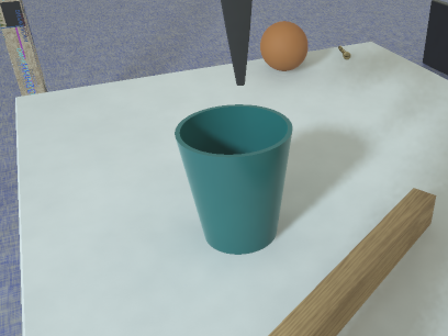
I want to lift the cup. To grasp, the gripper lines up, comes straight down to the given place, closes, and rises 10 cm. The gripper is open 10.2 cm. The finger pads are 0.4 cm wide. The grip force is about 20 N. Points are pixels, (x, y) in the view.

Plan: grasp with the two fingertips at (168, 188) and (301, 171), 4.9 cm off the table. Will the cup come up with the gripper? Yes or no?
Yes
